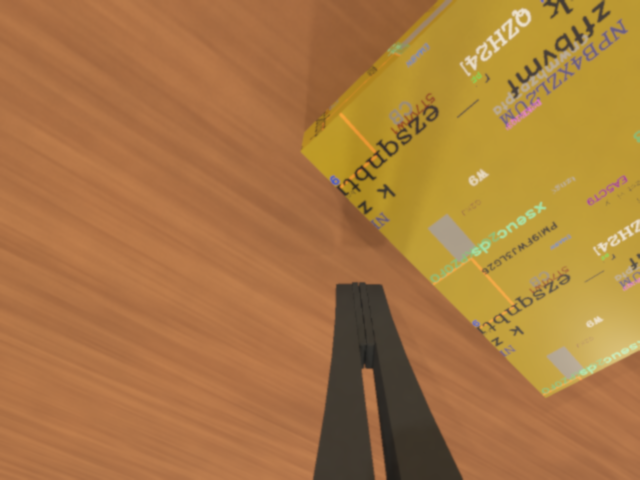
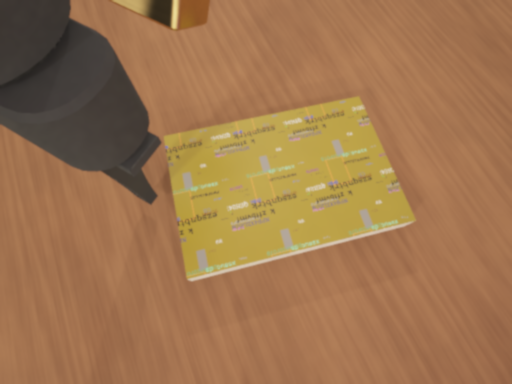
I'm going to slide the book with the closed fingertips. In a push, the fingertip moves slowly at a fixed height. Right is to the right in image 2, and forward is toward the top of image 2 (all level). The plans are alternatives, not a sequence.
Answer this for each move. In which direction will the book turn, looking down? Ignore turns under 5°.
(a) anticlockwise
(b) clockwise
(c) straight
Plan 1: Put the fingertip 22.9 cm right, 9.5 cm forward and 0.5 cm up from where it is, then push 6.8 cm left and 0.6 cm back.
a
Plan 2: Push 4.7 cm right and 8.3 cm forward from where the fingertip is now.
b
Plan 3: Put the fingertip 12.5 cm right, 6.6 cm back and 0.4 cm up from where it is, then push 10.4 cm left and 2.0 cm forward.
b
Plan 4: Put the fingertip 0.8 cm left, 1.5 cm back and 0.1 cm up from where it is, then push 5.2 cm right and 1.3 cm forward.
c
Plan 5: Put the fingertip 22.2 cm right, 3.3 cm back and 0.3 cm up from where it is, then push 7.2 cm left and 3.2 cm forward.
a
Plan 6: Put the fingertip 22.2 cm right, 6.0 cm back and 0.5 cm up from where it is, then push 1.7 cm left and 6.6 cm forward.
a
